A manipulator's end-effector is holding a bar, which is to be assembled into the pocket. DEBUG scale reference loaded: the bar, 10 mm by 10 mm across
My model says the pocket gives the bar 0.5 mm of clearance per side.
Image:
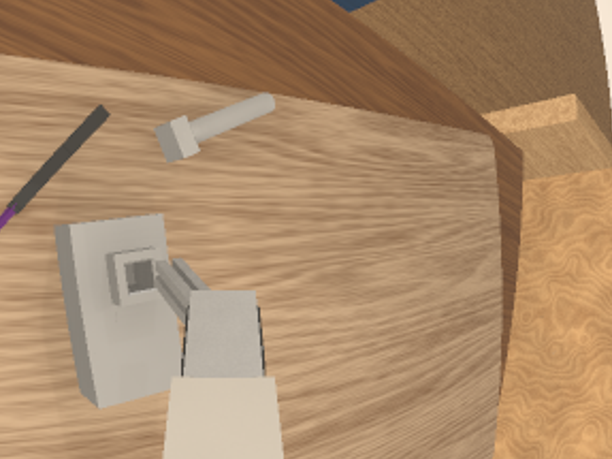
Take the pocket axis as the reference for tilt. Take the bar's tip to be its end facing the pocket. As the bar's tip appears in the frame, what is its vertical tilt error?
Tip tilted up

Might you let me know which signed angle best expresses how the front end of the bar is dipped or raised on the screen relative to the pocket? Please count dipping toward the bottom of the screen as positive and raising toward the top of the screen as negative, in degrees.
-26°

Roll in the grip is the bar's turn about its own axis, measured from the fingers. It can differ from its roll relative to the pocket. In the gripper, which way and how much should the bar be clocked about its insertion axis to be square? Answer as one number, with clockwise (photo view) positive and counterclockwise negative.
-9°

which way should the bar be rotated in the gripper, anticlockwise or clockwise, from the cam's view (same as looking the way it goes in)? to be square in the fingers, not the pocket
anticlockwise

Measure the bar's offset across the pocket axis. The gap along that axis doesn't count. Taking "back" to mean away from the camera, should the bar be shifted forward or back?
forward

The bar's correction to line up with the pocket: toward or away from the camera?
Toward

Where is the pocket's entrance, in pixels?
(141, 276)

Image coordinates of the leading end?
(167, 271)

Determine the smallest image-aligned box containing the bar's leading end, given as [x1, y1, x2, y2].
[153, 257, 181, 284]

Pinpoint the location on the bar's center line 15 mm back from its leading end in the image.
(185, 293)

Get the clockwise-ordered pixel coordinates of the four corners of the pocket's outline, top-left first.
(126, 264), (152, 260), (156, 288), (130, 293)

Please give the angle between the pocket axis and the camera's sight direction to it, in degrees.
24°

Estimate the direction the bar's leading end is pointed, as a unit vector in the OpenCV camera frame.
[-0.49, -0.31, 0.82]

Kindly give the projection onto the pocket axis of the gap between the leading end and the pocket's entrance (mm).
12.5 mm

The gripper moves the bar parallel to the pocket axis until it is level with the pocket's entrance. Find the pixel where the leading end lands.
(152, 269)

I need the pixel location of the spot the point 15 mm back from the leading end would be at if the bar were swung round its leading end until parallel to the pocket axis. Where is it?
(187, 273)

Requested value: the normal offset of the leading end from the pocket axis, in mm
5.5 mm
